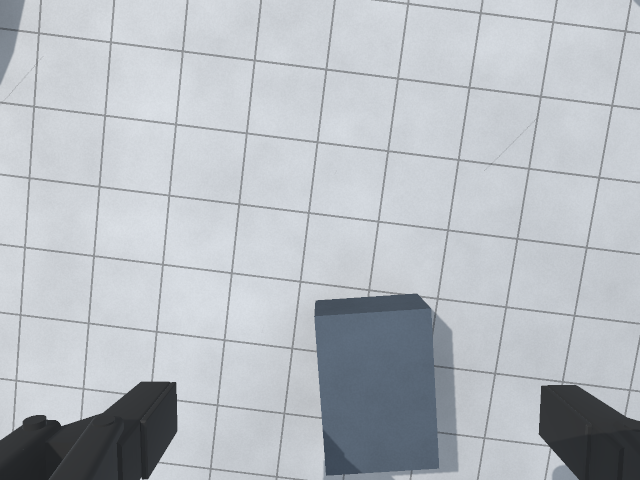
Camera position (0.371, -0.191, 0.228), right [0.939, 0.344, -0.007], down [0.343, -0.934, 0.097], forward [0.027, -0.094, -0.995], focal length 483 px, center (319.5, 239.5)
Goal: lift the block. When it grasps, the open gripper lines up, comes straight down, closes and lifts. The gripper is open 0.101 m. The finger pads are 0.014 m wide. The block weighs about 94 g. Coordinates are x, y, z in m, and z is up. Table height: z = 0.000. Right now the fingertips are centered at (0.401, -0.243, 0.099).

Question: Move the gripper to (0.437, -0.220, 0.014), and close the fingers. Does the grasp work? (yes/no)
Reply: no

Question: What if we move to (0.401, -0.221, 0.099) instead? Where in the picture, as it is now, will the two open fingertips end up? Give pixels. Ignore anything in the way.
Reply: (203, 332) and (571, 335)

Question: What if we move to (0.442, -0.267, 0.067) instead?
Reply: (293, 464) and (581, 467)

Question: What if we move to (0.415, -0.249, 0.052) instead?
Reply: (245, 377) and (514, 379)

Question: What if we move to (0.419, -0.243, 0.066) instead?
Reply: (256, 383) and (548, 385)
